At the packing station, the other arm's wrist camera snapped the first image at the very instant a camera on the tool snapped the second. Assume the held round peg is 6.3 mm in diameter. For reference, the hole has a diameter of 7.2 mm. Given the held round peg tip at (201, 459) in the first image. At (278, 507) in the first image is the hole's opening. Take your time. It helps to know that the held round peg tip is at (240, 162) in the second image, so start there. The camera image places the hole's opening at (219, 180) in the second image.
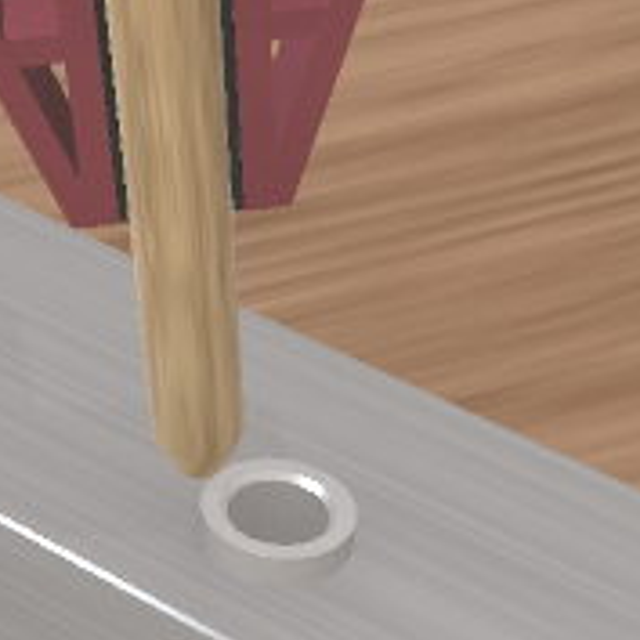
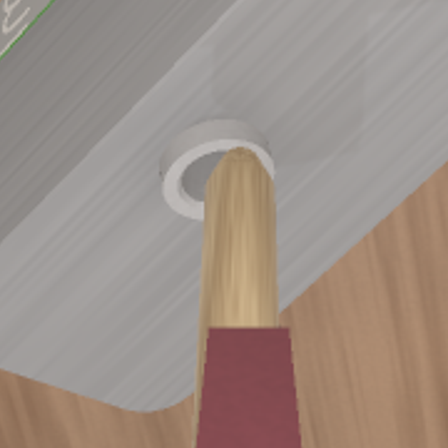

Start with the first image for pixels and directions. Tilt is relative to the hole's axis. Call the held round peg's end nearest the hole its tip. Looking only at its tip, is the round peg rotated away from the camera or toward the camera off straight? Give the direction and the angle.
Away from the camera, 13°
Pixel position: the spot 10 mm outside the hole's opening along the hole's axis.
(294, 392)
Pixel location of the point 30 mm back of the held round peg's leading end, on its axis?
(173, 130)
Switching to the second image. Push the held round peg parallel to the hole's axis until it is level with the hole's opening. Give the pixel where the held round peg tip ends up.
(234, 137)
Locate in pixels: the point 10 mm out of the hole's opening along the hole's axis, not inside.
(238, 269)
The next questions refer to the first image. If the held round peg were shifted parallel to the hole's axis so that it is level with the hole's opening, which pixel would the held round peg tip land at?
(197, 493)
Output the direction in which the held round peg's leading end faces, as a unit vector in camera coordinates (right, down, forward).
[0.07, 0.63, 0.77]
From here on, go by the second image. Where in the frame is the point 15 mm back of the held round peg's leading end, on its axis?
(239, 289)
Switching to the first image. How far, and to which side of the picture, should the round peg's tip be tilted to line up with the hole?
7° to the left
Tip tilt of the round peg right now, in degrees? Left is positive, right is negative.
-7°
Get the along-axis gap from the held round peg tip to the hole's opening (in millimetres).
3.1 mm
